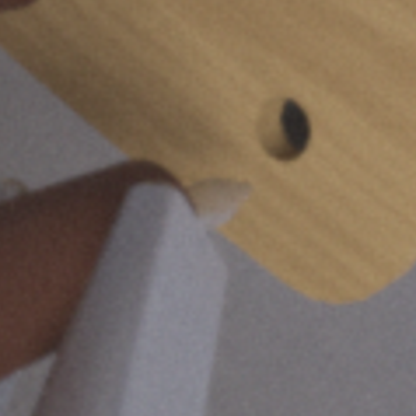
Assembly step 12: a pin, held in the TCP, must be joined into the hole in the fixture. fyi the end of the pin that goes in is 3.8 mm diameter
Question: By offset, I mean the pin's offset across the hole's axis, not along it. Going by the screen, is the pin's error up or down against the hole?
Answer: The error is down on the screen.

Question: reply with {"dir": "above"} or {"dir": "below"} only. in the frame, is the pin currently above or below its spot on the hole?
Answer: {"dir": "below"}

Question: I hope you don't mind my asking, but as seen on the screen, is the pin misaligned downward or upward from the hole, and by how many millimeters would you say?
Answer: Downward, 3.7 mm

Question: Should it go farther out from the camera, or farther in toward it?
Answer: Farther in toward the camera, 1.3 mm.

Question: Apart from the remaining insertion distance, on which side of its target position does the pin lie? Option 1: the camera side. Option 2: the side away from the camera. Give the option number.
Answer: 2
